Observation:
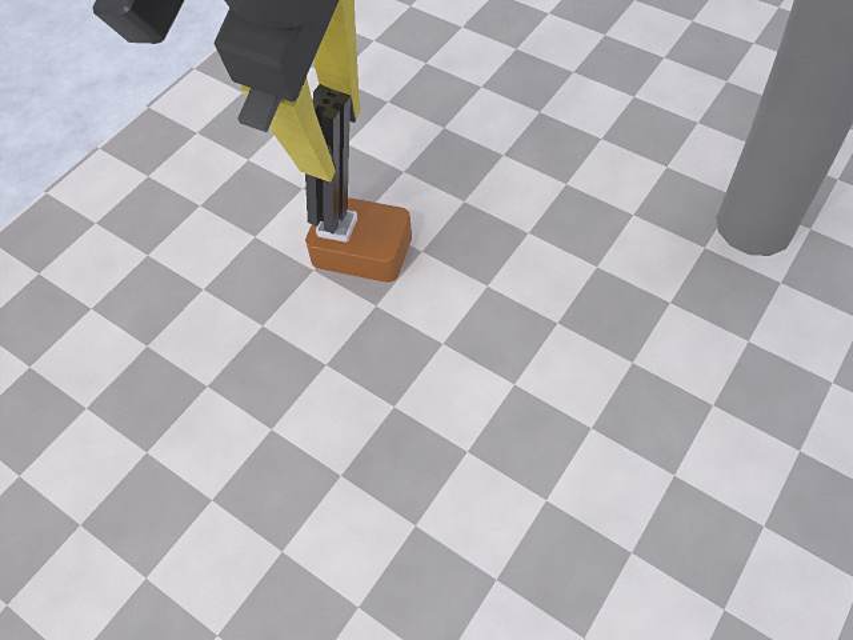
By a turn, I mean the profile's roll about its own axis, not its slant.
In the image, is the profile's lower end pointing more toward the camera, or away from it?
Away

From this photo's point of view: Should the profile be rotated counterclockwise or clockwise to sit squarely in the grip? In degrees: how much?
Counterclockwise, 6.0°
